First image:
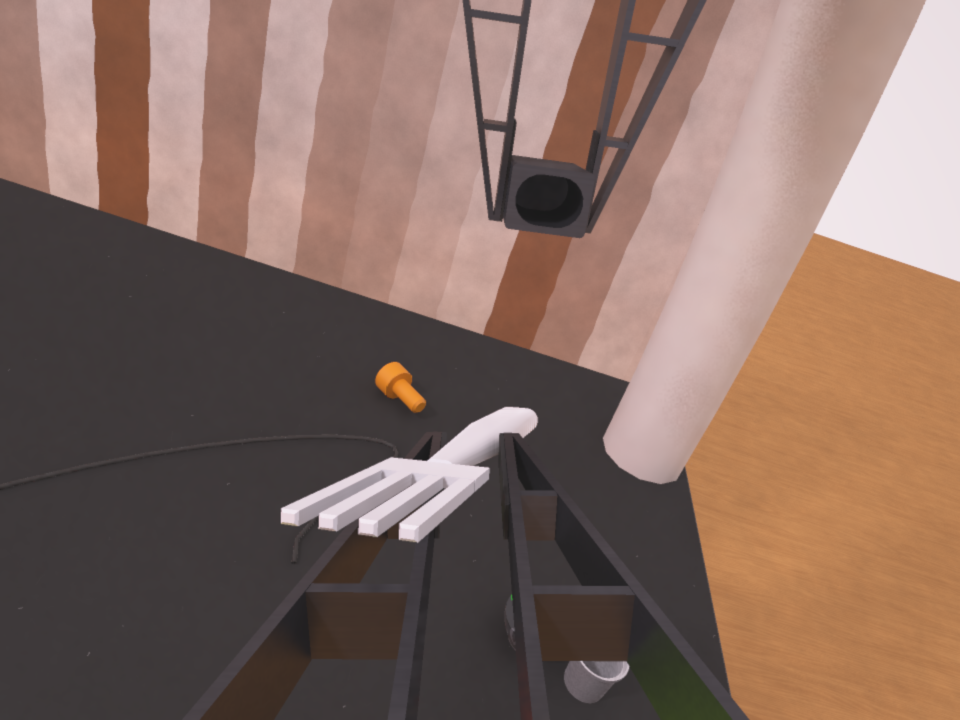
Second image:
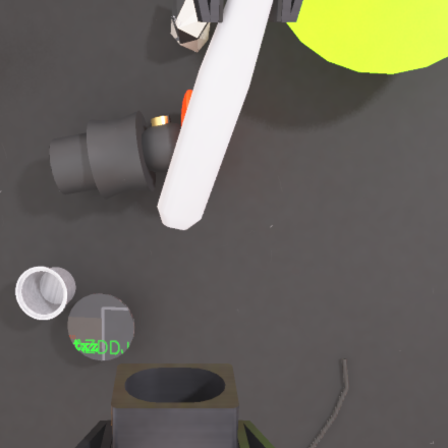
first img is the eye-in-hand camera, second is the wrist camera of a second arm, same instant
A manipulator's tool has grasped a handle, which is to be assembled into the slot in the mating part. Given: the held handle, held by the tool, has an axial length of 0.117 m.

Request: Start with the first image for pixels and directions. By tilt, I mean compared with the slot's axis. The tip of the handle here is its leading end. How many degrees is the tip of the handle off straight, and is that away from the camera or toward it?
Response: 21.9°, away from the camera
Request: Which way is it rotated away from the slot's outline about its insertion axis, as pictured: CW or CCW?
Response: CCW
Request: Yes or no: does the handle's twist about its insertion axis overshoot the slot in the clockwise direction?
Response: No
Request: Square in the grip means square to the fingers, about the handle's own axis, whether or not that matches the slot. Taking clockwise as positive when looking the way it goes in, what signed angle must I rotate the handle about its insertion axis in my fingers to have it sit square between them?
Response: -2.4°
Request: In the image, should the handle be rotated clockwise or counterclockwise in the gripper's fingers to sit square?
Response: counterclockwise
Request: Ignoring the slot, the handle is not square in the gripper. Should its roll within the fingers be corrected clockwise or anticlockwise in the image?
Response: Anticlockwise
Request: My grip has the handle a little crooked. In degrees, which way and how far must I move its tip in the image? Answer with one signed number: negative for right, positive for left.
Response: 8.3°
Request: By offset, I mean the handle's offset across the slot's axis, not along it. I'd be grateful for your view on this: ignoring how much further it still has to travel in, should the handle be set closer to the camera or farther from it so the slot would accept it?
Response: closer
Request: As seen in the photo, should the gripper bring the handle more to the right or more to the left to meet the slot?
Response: It should bring it more to the right.
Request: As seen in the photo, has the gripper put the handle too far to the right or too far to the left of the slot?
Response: It has put it too far to the left.
